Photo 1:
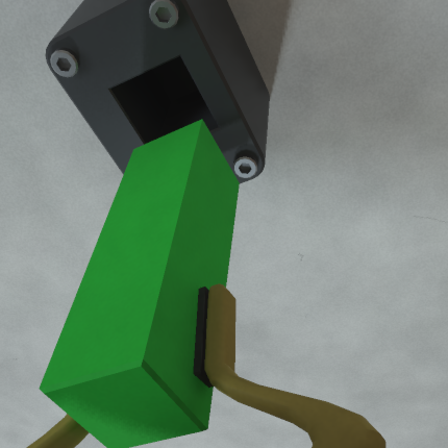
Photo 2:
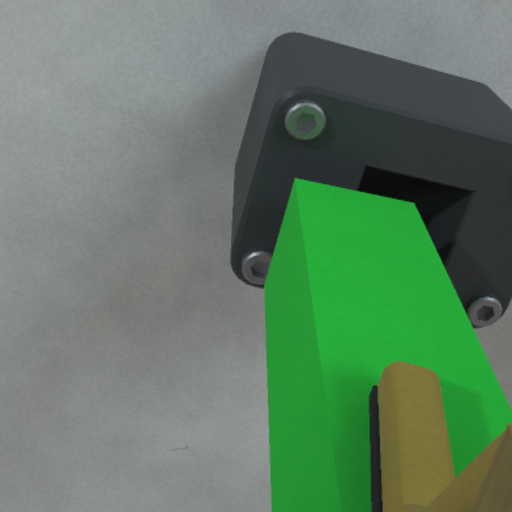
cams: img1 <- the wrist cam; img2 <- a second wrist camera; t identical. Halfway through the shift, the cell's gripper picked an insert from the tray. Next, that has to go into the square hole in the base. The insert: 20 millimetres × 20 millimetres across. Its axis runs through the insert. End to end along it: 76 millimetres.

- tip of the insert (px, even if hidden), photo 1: (187, 165)
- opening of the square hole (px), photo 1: (165, 109)
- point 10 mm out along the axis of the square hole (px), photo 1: (158, 128)
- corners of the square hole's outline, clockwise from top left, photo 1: (110, 89), (180, 56), (218, 128), (152, 155)
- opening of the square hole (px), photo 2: (402, 230)
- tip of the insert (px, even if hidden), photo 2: (338, 242)
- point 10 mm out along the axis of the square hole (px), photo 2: (413, 259)
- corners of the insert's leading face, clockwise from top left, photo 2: (297, 180), (408, 204), (375, 299), (269, 280)
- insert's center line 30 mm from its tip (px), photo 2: (364, 360)
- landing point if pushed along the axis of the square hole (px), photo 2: (332, 219)
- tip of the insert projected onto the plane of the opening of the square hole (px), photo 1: (191, 149)
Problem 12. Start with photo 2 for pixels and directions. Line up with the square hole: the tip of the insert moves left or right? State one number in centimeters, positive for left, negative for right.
-1.11
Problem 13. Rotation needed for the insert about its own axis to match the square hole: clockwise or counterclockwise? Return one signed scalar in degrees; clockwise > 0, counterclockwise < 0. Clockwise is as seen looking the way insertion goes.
1
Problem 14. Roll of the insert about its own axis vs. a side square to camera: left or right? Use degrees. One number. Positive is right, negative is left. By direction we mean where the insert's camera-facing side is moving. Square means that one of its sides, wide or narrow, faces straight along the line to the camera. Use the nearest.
27
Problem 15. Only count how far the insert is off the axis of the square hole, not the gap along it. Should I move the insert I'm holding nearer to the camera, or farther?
I should move it farther.
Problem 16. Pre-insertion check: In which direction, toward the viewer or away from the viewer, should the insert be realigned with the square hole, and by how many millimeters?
Away from the viewer, 6.4 mm
